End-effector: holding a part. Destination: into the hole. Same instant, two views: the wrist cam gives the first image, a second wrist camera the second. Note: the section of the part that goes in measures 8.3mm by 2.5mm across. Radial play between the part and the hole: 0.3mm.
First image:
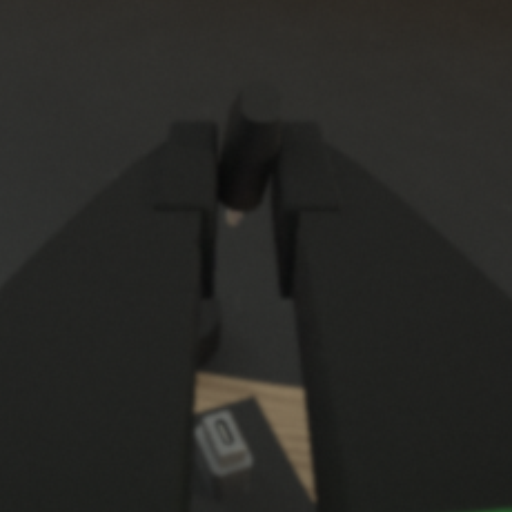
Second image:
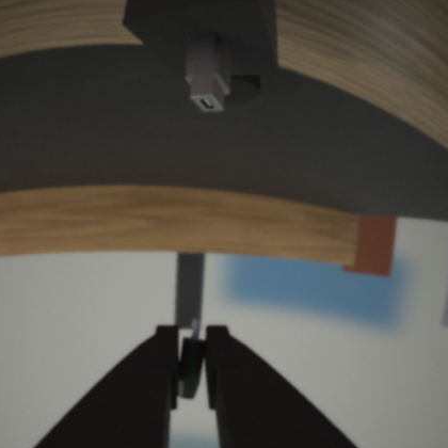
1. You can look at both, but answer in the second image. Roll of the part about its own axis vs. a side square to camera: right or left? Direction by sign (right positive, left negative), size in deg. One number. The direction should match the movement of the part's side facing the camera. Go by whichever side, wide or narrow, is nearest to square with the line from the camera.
+3.9

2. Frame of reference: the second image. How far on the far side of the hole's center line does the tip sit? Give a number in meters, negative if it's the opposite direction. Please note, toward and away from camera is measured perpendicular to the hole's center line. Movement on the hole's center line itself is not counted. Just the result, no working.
+0.002

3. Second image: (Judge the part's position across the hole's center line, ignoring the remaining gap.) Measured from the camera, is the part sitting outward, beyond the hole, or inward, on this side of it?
Outward

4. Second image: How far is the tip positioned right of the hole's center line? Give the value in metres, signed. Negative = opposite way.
+0.001

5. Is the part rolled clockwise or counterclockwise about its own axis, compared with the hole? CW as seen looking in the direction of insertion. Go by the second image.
Clockwise

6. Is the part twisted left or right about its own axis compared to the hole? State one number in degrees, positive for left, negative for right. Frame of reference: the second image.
-22.2

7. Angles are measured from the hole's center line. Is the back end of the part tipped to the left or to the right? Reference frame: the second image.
left

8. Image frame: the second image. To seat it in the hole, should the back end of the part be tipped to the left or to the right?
right

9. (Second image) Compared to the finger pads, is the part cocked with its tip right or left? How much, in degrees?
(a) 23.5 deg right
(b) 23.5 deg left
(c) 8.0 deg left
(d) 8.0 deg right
d

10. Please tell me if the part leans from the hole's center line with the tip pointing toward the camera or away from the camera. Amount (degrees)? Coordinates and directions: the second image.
16.8 deg away

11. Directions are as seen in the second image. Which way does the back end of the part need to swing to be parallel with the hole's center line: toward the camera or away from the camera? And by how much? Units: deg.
16.8 deg away
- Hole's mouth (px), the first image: (224, 431)
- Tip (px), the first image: (233, 207)
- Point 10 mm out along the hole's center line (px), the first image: (225, 412)
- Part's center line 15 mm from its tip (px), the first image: (246, 156)
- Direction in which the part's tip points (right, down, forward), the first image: [-0.16, 0.66, 0.73]
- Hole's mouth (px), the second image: (207, 104)
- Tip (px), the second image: (197, 319)
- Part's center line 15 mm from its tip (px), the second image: (191, 360)
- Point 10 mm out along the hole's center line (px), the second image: (206, 129)
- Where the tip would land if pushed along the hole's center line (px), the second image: (209, 106)
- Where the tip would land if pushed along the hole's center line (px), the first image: (221, 426)

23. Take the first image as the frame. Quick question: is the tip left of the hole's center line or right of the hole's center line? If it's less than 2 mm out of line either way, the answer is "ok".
ok

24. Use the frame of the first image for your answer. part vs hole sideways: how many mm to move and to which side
1 mm, right
